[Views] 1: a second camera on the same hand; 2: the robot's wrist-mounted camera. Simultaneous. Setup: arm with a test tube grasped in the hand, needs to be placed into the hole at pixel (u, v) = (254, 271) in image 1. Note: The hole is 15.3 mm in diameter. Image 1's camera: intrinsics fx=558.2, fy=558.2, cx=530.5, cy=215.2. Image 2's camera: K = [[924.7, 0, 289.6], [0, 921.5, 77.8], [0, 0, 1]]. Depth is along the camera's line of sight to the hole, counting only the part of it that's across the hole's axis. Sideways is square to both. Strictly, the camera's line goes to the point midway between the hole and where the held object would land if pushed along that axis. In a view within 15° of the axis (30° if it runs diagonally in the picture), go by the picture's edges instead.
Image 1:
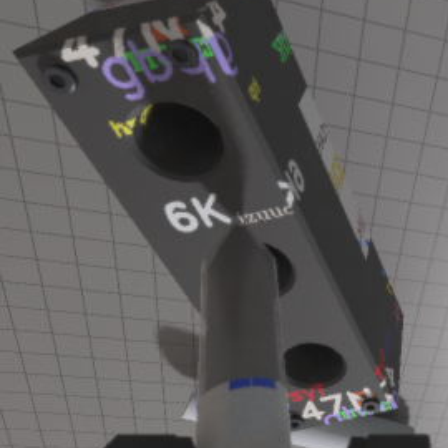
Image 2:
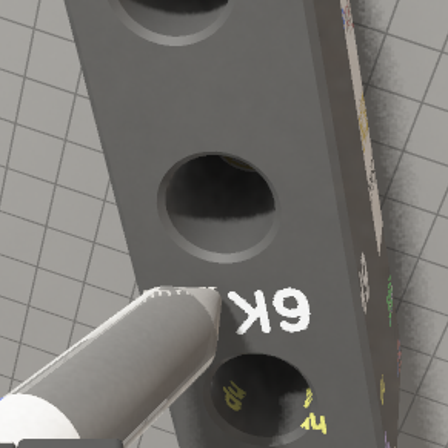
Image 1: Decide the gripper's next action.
Swing the test tube's rear end 17.0° to the left, pivoting on its tip. Move the test tube 0.64 cm to the right and 1.16 cm away from the viewer. Then push it straight in.
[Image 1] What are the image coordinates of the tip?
(238, 227)
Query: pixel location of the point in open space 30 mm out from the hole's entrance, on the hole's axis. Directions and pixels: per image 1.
(209, 381)
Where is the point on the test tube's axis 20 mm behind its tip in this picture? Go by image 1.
(240, 302)
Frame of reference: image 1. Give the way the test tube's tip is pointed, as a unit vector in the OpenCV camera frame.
[-0.36, -0.67, 0.65]
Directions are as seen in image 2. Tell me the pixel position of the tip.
(211, 299)
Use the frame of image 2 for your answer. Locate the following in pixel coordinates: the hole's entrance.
(218, 208)
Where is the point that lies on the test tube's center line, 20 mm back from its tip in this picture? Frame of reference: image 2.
(137, 363)
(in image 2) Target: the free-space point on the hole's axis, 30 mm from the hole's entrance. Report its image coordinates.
(157, 348)
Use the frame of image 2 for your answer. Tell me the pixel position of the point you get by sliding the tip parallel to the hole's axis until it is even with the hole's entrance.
(214, 291)
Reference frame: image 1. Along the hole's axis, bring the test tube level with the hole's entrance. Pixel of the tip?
(241, 221)
